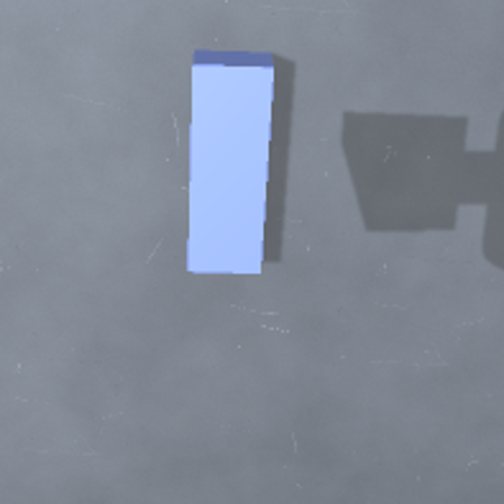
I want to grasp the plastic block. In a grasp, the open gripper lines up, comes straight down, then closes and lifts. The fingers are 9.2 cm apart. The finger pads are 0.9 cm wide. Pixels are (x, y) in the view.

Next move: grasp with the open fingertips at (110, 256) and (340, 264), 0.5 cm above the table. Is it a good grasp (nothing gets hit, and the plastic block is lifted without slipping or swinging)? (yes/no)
yes
